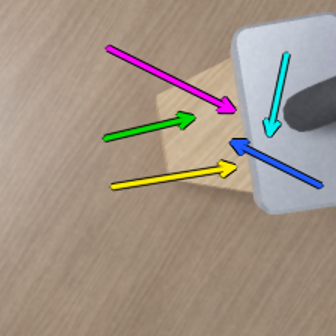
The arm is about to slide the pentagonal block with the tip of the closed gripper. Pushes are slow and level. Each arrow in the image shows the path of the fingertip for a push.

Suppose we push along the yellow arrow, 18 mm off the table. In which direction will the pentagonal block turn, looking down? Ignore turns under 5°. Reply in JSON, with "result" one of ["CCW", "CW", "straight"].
{"result": "CCW"}
